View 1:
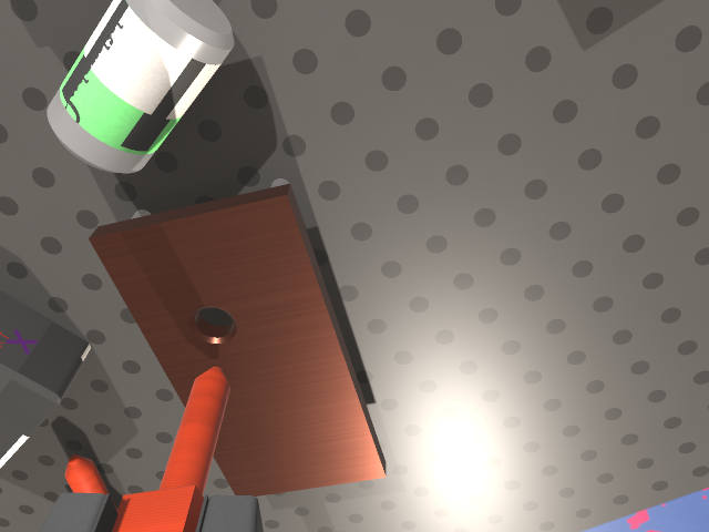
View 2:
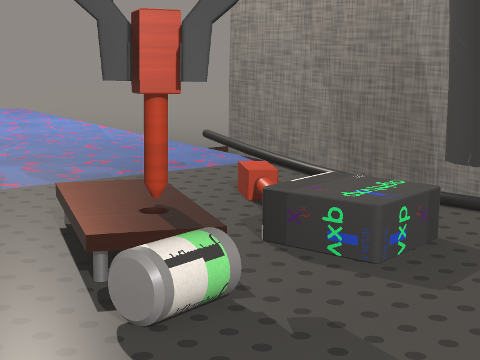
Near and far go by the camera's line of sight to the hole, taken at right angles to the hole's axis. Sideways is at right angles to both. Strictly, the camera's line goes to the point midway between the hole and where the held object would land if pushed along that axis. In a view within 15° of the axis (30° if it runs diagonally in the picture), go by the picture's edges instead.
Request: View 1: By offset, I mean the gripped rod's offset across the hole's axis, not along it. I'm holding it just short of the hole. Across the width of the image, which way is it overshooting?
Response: To the right.
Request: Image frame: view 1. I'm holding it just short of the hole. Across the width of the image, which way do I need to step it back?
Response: To the left.
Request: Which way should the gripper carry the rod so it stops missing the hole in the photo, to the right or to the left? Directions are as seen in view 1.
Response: It should carry it to the left.
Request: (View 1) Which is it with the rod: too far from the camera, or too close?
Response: Too far from the camera, 12.4 mm.
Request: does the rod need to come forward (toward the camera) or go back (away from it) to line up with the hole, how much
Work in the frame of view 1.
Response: forward, 12.4 mm
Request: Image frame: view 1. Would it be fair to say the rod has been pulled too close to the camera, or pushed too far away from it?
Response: pushed
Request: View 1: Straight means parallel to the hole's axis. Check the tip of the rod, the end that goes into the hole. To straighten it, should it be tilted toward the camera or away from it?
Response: Away from it
